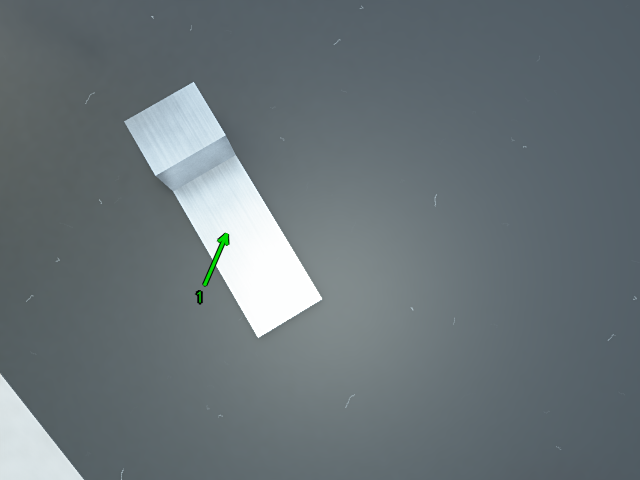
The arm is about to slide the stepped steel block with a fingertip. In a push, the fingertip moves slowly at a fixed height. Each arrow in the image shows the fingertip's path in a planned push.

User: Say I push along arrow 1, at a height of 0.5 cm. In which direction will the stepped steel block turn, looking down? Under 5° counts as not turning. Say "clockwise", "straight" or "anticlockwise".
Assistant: anticlockwise
